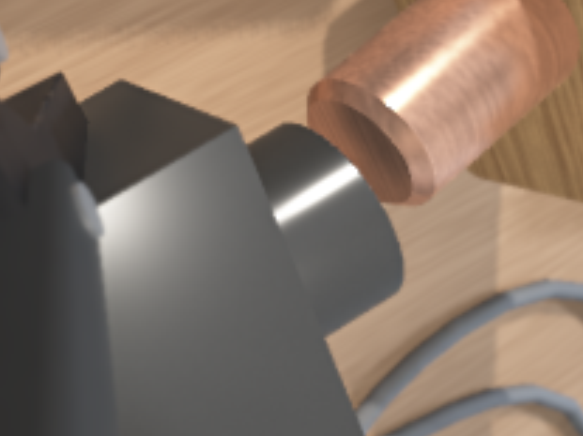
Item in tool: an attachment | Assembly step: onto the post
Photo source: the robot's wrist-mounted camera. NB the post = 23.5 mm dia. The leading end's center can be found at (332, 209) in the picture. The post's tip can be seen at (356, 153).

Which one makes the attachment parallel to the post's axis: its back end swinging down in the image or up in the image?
down
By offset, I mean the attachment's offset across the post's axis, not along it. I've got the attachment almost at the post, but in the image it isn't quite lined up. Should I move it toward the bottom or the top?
top
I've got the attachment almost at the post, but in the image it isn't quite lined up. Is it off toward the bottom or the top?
bottom
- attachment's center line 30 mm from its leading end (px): (156, 316)
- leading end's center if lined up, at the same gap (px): (314, 189)
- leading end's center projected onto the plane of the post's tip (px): (374, 173)
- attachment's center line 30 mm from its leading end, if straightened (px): (176, 344)
